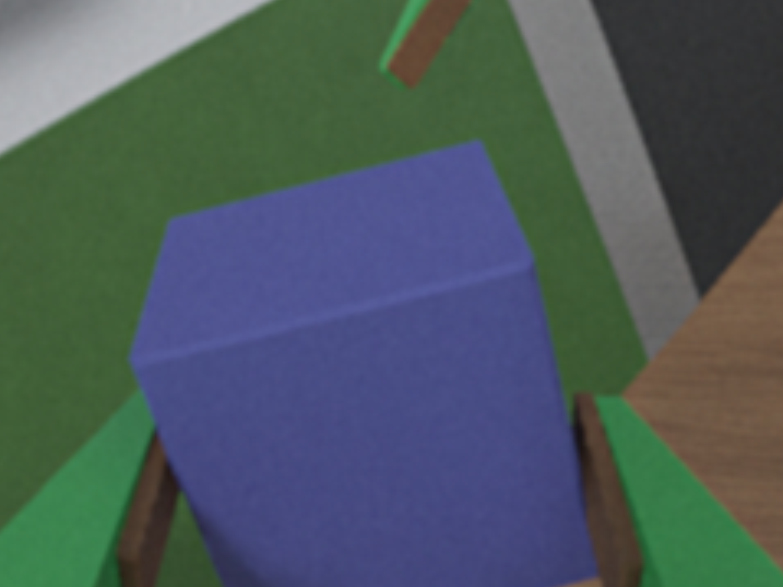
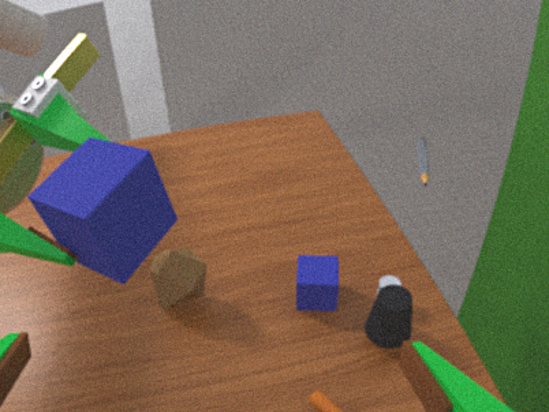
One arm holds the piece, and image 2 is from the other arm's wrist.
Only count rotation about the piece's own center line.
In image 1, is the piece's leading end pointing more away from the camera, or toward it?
Away
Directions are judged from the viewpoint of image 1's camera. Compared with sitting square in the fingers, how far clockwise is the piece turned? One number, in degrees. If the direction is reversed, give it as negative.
-15
